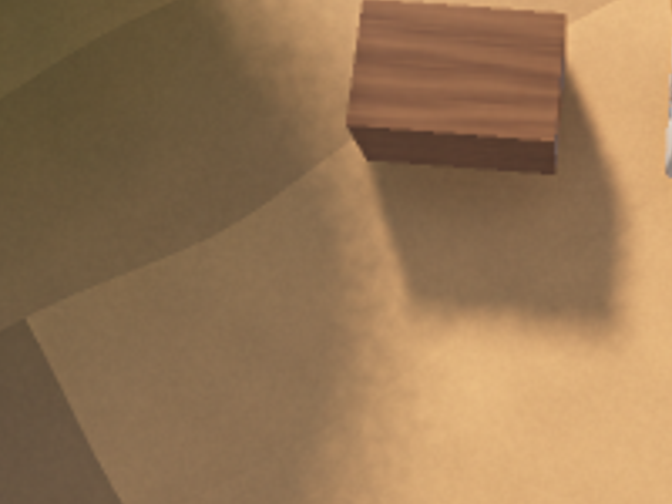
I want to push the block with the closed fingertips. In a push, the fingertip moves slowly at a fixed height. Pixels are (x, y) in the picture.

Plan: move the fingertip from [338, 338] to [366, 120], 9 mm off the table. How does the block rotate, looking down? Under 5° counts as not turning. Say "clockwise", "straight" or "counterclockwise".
clockwise
